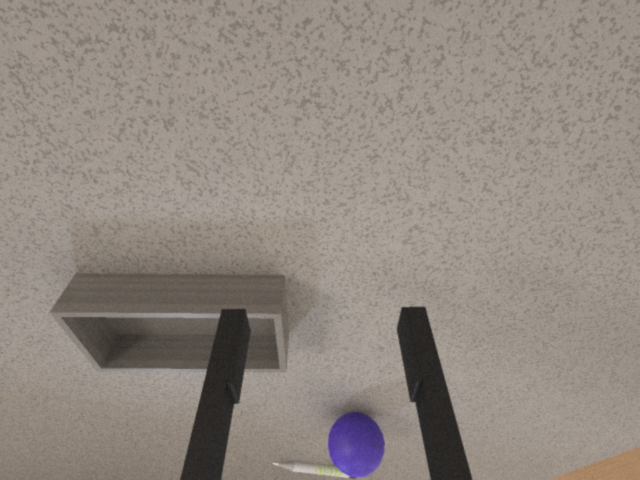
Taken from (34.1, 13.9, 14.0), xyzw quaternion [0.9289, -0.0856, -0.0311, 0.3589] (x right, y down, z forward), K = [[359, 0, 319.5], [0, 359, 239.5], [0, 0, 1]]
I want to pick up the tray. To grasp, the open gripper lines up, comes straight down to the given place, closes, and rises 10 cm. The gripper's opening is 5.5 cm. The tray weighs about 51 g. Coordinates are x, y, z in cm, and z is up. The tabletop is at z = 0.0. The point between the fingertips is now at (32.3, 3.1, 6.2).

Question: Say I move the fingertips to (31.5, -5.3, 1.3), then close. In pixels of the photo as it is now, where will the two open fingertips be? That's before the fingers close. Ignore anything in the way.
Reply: (289, 332) and (377, 331)

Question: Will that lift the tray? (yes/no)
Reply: no

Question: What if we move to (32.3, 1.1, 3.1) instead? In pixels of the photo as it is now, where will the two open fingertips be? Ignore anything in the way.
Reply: (271, 288) and (389, 287)

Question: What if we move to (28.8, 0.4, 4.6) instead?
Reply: (200, 332) and (318, 331)

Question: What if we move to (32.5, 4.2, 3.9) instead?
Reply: (252, 253) and (392, 251)

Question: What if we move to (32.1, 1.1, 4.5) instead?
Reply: (264, 312) and (389, 311)

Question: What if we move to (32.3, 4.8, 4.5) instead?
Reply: (240, 254) and (389, 252)

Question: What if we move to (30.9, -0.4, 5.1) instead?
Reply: (246, 347) and (366, 346)
